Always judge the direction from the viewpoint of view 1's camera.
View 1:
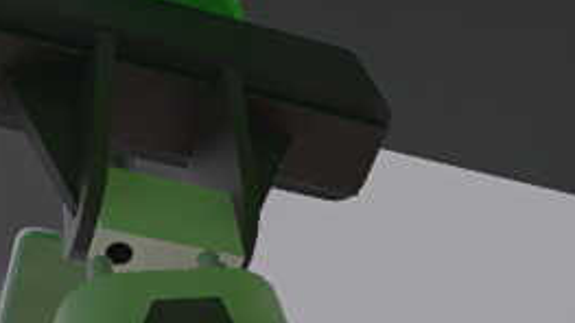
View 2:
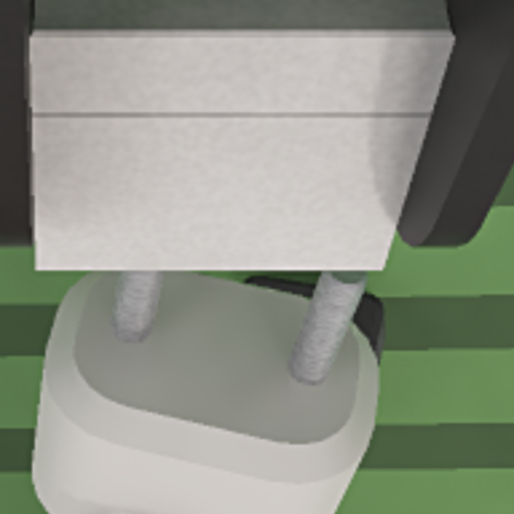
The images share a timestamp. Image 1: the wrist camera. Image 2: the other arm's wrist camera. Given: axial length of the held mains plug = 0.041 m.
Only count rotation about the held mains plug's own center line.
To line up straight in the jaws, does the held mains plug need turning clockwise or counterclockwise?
Counterclockwise
